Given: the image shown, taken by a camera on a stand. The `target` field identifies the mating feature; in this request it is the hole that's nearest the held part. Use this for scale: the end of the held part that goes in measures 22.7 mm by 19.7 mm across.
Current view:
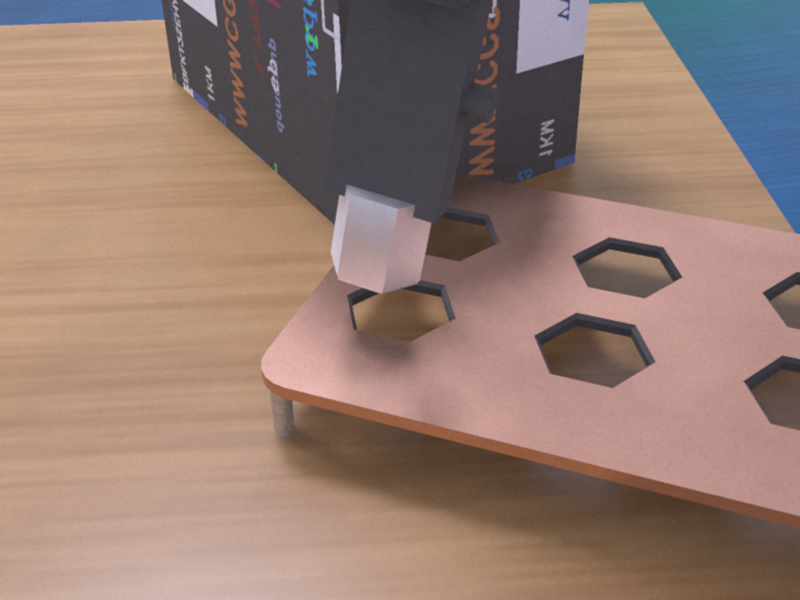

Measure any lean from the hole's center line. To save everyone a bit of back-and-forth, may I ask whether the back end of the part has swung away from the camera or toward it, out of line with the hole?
Away
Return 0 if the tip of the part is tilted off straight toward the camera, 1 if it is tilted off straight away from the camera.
0
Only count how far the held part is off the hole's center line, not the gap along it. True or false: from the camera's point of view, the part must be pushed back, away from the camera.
True
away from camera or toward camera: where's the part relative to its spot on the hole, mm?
toward camera, 2 mm
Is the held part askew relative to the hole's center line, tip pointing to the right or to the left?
left
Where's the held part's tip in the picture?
[374, 270]
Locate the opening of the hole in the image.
[400, 306]
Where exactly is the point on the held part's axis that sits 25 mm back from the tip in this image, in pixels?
[391, 174]
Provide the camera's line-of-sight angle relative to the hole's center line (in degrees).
54
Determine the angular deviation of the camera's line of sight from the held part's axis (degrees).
62
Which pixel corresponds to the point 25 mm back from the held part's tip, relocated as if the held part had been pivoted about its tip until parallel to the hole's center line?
[370, 177]
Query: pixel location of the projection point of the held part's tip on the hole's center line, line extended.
[399, 265]
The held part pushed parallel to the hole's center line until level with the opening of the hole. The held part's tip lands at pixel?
[375, 311]
